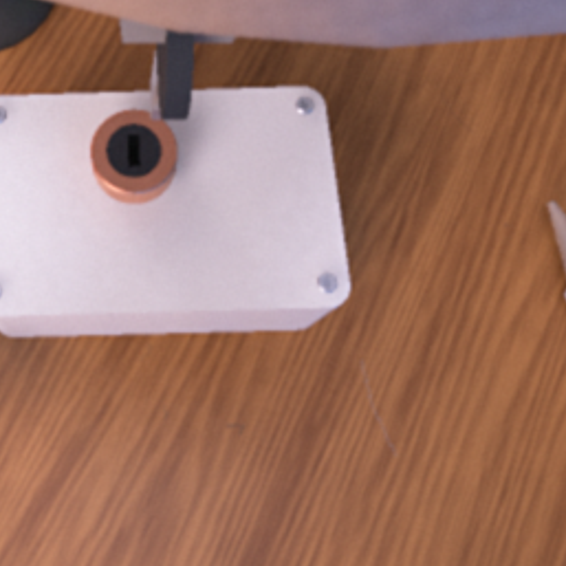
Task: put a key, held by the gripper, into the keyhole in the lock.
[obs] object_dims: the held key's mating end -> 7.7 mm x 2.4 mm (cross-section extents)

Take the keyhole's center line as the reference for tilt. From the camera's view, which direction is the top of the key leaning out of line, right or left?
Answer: Right
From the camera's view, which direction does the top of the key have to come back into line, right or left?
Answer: Left
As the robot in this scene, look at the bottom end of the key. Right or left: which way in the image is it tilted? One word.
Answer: left
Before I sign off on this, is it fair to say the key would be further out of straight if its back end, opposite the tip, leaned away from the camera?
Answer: No
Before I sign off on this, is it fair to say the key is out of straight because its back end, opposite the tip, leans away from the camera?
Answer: No
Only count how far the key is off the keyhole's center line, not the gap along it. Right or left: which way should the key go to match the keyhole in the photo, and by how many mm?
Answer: Left, 4.7 mm
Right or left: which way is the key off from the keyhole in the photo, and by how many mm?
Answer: Right, 4.7 mm
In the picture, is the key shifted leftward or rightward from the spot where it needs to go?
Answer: It's shifted rightward.
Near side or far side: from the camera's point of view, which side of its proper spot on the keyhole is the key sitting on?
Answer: Near side
